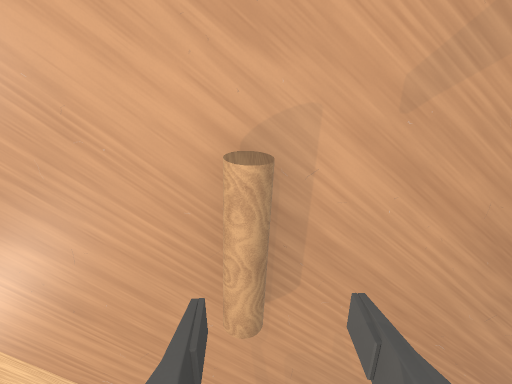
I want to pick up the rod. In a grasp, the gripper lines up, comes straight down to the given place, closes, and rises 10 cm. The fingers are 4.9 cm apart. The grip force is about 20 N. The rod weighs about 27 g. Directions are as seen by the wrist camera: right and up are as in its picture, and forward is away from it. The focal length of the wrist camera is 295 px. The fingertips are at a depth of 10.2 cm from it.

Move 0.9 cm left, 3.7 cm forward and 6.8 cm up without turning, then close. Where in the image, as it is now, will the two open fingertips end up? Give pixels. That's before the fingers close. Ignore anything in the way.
(201, 136) and (305, 135)

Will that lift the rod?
No.

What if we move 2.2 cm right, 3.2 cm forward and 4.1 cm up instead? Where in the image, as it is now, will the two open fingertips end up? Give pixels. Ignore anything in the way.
(266, 194) and (373, 191)

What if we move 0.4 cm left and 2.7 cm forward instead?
(208, 288) and (321, 285)

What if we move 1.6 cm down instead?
(206, 361) and (348, 355)

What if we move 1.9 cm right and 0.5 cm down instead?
(262, 329) and (403, 323)

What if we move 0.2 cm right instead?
(213, 314) and (355, 309)

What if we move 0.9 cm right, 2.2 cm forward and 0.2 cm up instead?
(237, 288) and (354, 285)
